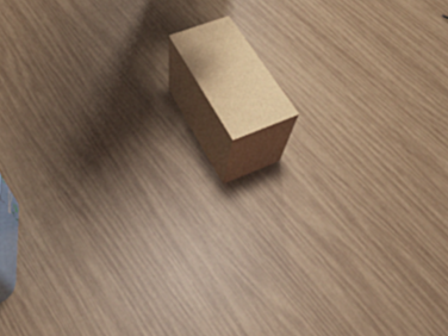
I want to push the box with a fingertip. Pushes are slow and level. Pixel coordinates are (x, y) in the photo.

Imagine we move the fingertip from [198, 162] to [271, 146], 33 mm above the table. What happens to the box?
It slides, and turns counterclockwise by about 35° (seen from above).
